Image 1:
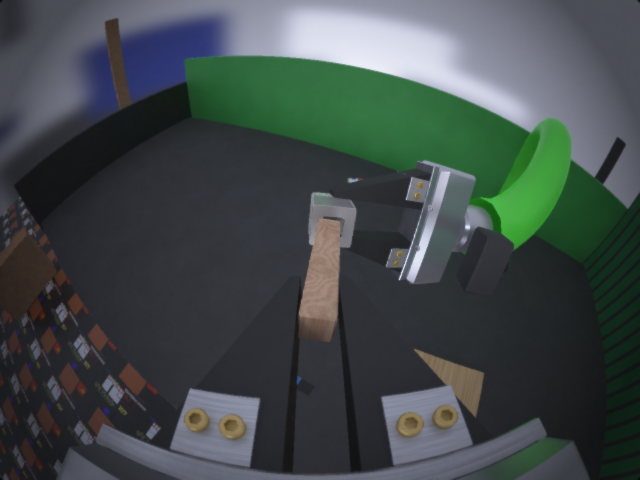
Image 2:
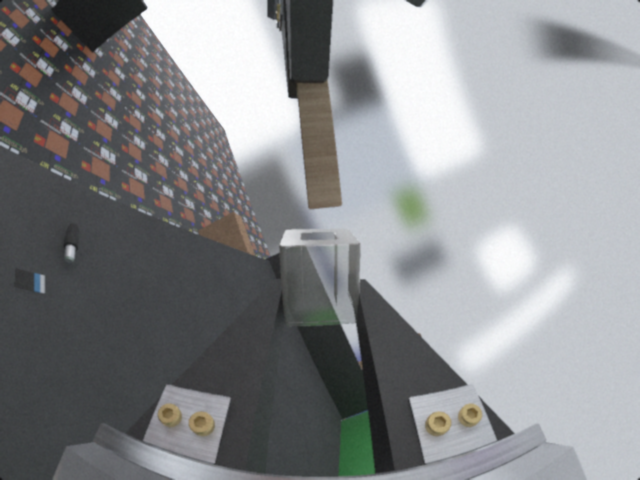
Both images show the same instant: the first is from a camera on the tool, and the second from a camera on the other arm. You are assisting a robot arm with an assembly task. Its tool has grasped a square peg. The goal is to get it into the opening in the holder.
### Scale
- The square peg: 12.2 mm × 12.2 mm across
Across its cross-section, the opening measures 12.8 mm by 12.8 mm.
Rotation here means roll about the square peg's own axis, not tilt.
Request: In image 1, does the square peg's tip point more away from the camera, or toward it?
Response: Away

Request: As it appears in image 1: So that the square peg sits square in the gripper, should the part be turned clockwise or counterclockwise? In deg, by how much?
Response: Counterclockwise, 7.3 degrees

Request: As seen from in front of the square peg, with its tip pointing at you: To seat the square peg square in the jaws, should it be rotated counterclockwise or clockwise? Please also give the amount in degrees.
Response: Clockwise, 7.3 degrees
